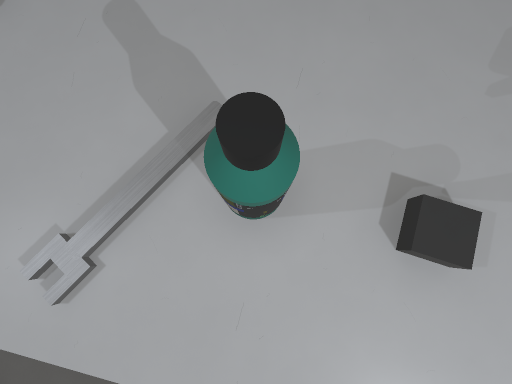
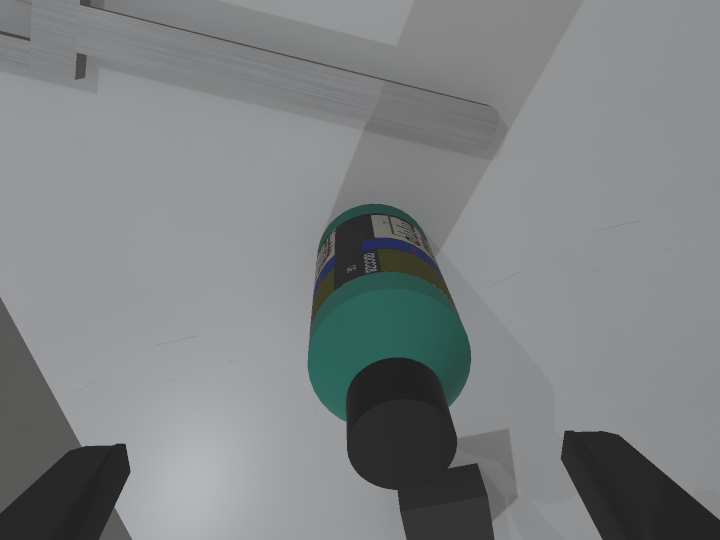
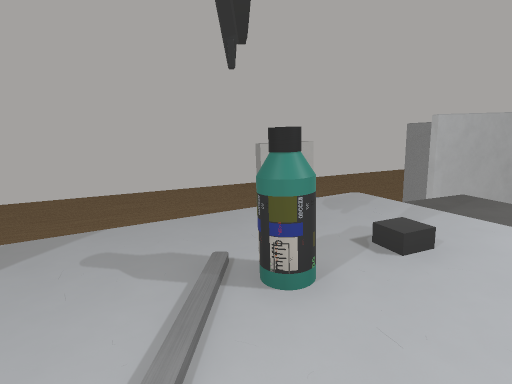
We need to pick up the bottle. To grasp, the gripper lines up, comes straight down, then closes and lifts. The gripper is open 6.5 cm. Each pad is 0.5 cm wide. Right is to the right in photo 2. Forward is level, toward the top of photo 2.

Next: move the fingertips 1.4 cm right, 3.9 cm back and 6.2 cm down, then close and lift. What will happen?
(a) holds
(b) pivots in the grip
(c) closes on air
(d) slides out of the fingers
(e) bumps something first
a

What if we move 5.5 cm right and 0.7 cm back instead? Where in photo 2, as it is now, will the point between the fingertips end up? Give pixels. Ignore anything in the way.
(696, 479)

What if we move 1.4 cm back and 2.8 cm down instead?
(346, 414)

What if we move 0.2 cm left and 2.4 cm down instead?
(335, 367)

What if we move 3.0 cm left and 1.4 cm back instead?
(155, 525)

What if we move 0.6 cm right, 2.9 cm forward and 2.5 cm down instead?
(380, 217)
